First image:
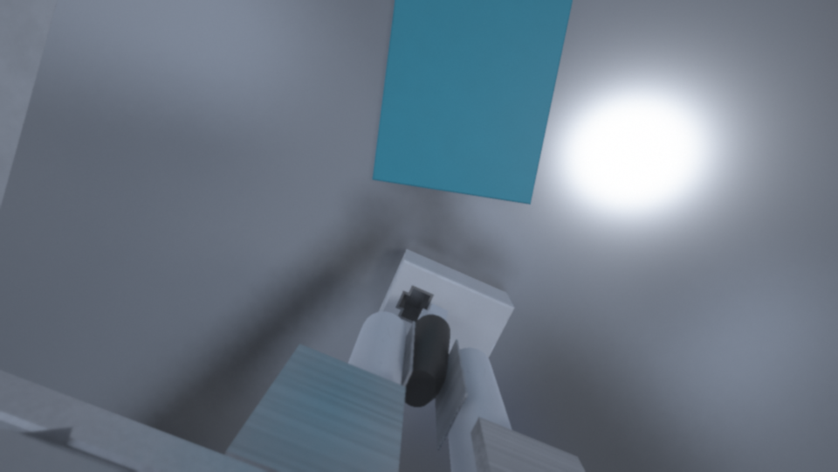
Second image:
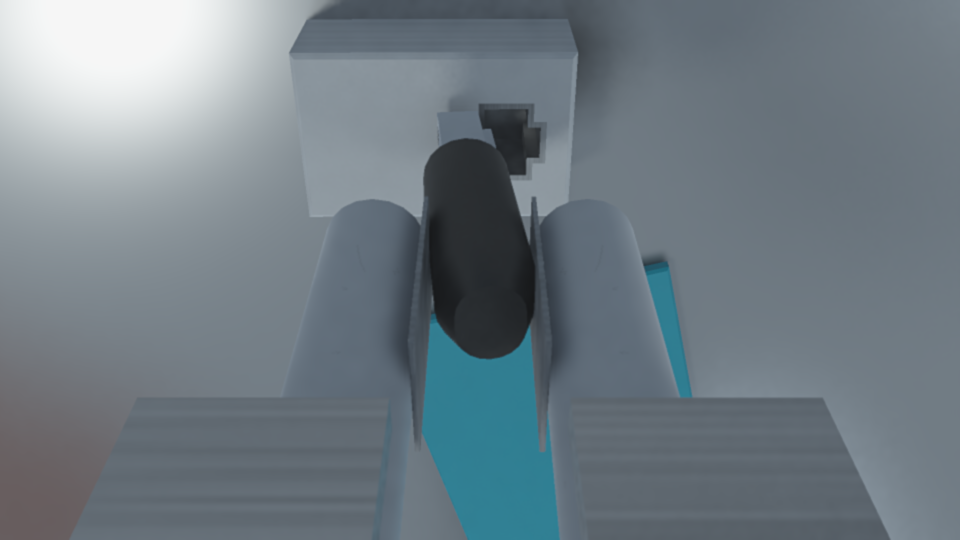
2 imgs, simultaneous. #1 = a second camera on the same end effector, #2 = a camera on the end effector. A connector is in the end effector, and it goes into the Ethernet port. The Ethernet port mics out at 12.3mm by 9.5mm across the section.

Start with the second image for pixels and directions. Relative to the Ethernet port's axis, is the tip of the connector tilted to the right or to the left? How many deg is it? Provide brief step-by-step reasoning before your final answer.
Tip at (457, 143)
50 mm back along its center line: (490, 323)
If it were straight, that would be at (451, 325)
The difference has a component of 39.5 px to the right
At about 8.53 px/mm, that's 39.5 / 8.53 = 4.6 mm
Its rear end leans asin(4.6 / 50) = 5° that way, so its tip points to the left
Final answer: left, 5°

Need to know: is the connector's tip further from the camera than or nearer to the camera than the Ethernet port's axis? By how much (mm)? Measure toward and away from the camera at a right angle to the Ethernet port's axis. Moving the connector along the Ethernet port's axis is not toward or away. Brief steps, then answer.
The second image: tip at (457, 143), Ethernet port at (505, 142)
The first image: tip at (433, 320), Ethernet port at (415, 306)
Let g be the gap along the axis, d the offset away from the second image's camera, and s the offset to the right in the second image
s ≈ -8.1 mm
In the second image it looks -0.5 mm out along the axis: 0.42 g + 0.9 d + 0.06 s = -0.5
In the first image it looks 4.5 mm out along the axis: 0.36 g - 0.89 d - 0.27 s = 4.5
Solving: g = 3.0 mm, d = -1.4 mm
Final answer: nearer, 1.4 mm
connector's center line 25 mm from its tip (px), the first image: (427, 348)
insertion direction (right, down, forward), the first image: [0.02, -0.21, 0.98]
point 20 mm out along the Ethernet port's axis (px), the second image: (510, 199)
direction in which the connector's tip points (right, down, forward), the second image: [-0.10, -0.55, 0.83]
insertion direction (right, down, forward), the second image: [-0.01, -0.55, 0.83]
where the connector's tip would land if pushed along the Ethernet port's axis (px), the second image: (458, 136)
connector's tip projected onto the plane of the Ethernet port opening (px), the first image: (433, 317)

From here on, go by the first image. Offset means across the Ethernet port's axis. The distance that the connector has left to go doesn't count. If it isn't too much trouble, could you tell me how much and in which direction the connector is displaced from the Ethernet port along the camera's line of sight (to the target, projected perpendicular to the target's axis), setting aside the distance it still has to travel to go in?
4.2 mm away from the camera

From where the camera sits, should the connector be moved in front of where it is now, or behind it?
in front
